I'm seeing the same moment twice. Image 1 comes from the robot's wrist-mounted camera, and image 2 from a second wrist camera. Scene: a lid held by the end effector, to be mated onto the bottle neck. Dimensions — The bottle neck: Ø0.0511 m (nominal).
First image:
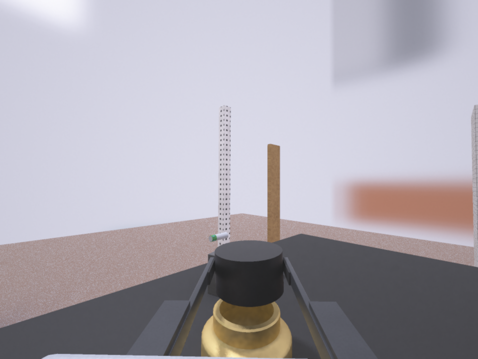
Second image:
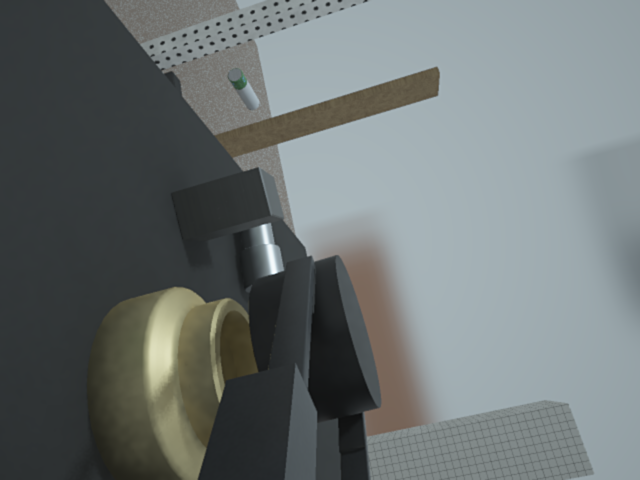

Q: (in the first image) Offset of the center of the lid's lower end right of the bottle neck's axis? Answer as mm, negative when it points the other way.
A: 2.3

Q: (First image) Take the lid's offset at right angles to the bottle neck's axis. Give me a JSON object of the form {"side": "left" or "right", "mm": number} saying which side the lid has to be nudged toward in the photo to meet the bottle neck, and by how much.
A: {"side": "left", "mm": 2.3}

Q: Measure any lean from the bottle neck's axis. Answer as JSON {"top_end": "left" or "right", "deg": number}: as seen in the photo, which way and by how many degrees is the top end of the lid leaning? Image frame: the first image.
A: {"top_end": "left", "deg": 2}

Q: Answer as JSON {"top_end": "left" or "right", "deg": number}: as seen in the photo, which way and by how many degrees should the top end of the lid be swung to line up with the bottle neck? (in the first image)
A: {"top_end": "right", "deg": 2}

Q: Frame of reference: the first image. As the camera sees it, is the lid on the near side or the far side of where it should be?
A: the far side

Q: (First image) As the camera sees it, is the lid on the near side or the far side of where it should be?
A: the far side
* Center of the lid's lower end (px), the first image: (249, 287)
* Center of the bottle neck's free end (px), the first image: (246, 307)
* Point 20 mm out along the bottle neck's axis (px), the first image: (246, 281)
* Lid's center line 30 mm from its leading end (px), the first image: (248, 250)
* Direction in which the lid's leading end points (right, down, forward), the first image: [0.03, 1.00, -0.03]
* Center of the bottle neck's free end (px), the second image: (245, 368)
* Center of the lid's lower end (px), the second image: (278, 350)
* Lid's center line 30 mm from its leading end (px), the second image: (356, 328)
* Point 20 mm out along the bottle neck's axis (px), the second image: (299, 355)
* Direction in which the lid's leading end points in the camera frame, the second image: [-0.95, 0.29, 0.14]
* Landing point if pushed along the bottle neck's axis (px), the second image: (251, 356)
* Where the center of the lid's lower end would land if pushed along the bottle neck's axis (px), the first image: (249, 300)

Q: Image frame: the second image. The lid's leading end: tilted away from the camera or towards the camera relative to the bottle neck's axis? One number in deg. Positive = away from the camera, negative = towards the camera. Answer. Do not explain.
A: 1

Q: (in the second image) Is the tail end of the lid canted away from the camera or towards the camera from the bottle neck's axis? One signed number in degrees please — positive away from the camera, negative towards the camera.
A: -1

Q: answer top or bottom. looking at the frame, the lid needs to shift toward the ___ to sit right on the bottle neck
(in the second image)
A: bottom

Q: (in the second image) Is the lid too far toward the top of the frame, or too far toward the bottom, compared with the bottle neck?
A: Too far toward the top
